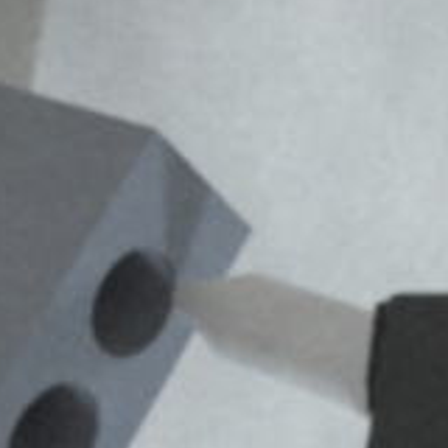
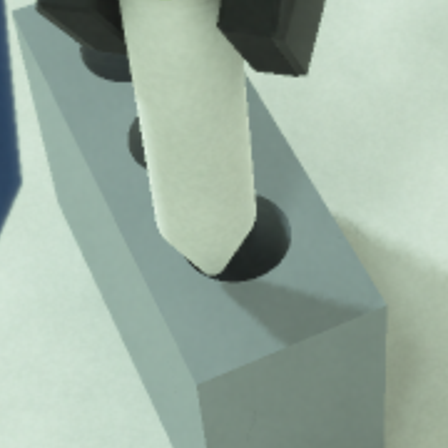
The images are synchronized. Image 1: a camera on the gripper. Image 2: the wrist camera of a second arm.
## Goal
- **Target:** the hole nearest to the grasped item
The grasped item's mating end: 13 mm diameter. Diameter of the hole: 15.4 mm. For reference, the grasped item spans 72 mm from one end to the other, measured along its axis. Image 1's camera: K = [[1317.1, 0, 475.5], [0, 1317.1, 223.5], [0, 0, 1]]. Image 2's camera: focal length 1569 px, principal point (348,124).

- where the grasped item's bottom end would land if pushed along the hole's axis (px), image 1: (170,291)
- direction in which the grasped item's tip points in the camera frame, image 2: [0.01, 0.65, 0.76]
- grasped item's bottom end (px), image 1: (180,295)
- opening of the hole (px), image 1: (135,302)
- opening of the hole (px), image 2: (236,236)
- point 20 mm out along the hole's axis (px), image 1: (250,346)
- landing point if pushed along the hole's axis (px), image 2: (213,272)
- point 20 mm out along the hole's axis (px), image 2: (226,144)
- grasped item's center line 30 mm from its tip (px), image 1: (357,360)
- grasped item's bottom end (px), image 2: (212,265)
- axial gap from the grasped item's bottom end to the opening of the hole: 1.8 mm

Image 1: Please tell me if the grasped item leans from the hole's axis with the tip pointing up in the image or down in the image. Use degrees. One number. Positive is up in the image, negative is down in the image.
0
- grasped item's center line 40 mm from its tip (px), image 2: (187,65)

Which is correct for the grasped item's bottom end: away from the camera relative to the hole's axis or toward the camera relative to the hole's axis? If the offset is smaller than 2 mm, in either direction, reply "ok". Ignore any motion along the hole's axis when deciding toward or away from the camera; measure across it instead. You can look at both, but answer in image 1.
away

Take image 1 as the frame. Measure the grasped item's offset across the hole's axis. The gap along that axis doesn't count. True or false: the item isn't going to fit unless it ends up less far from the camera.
True

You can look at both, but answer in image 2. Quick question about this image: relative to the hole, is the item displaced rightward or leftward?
It's displaced leftward.

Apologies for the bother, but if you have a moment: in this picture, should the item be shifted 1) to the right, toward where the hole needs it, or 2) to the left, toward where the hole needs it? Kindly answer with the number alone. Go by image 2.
1
